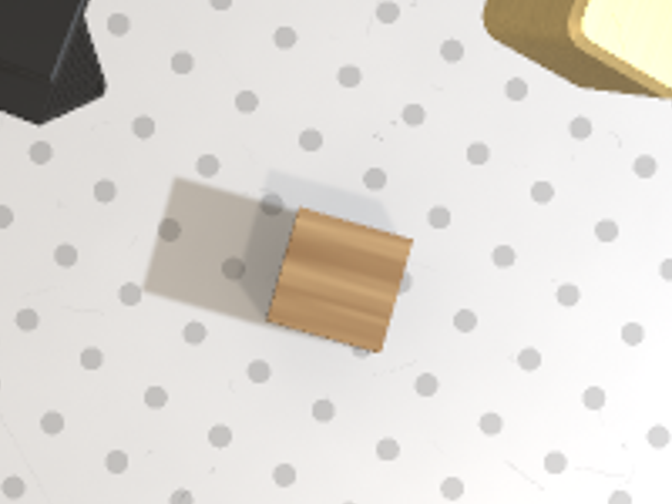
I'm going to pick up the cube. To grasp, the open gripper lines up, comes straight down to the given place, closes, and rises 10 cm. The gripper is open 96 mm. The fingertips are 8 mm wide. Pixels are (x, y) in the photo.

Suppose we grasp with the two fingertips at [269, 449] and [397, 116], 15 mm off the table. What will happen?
It's held firmly, and lifts cleanly.
